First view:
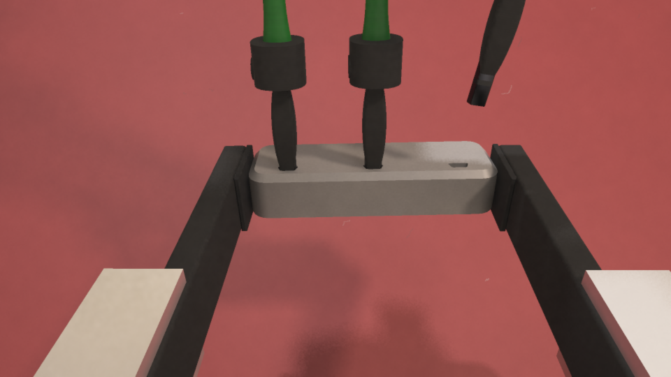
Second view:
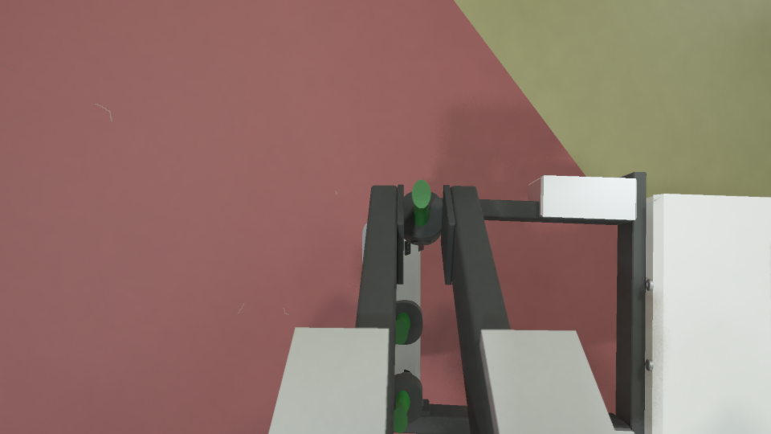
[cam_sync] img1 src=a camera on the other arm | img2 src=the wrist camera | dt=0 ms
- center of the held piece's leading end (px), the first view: (476, 104)
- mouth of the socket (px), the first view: (458, 165)
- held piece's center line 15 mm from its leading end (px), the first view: (492, 54)
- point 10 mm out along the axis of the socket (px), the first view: (462, 137)
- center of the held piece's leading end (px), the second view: (421, 244)
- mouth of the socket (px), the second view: (407, 248)
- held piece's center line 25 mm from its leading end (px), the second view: (421, 231)
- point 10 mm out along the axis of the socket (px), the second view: (406, 248)
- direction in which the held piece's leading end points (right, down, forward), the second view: [0.05, 0.24, 0.97]
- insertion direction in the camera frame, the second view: [0.07, 0.07, 1.00]
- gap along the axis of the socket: 23.7 mm
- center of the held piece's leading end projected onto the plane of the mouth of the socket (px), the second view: (421, 245)
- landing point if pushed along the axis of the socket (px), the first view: (467, 174)
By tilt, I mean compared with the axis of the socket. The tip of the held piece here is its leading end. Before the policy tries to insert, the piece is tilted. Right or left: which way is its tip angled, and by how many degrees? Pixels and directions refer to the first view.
Left, 10 degrees
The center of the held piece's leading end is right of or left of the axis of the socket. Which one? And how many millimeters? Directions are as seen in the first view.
3.1 mm right
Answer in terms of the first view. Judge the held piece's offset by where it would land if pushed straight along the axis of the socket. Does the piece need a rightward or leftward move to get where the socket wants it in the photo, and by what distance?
Leftward, 3.1 mm
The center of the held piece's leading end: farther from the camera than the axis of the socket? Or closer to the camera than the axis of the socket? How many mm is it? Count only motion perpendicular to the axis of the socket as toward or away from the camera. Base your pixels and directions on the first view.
5.8 mm closer
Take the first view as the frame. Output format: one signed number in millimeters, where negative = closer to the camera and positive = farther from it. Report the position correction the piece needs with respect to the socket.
5.8
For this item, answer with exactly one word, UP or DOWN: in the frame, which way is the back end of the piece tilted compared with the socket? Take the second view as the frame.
UP
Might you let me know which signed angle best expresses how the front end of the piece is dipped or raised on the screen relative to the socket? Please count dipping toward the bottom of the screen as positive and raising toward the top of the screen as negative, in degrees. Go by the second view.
+10°
